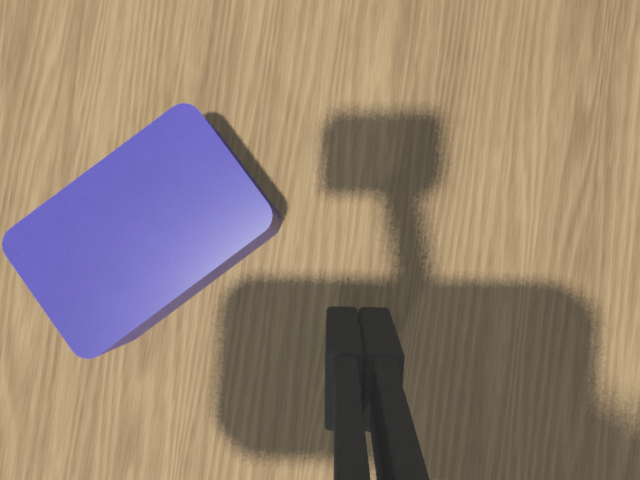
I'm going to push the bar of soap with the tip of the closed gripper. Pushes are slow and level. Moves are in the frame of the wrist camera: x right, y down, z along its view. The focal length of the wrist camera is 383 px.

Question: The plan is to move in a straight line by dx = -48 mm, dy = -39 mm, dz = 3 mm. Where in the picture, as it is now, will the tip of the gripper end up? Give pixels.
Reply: [224, 230]

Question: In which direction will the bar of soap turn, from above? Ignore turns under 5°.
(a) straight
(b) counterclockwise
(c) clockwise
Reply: b
